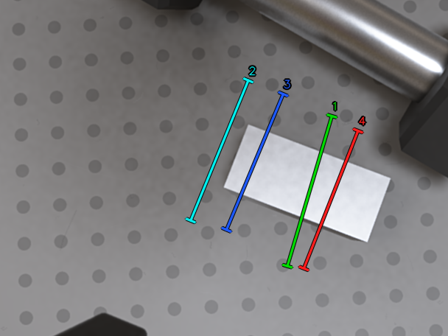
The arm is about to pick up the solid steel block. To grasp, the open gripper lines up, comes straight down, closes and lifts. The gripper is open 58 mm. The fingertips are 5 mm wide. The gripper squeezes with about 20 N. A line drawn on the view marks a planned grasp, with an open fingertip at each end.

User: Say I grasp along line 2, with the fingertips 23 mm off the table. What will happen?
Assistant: The fingers miss it, and close on air.
